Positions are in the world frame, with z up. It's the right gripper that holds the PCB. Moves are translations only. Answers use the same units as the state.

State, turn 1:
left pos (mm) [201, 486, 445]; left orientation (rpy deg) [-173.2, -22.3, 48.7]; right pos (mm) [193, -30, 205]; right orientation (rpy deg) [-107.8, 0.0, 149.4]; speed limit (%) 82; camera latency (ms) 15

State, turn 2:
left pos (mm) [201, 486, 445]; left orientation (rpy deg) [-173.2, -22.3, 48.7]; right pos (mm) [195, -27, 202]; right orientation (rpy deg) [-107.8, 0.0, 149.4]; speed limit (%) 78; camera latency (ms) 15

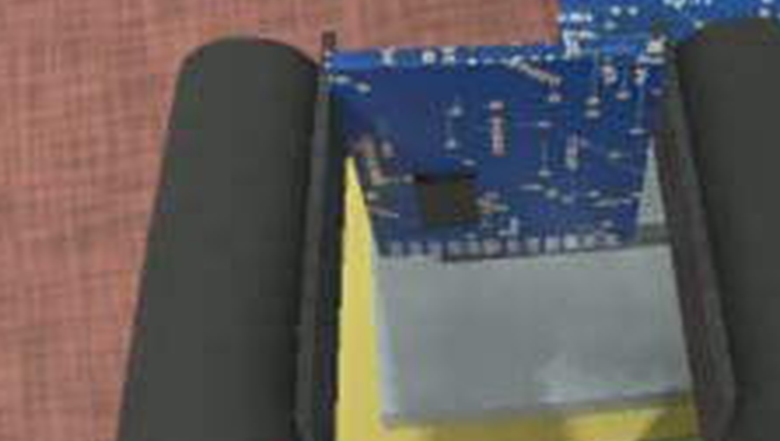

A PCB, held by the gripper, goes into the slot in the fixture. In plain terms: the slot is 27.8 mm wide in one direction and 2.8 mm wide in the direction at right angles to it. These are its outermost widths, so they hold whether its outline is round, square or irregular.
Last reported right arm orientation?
[-107.8, 0.0, 149.4]
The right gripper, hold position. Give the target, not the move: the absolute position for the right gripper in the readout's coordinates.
[195, -27, 202]
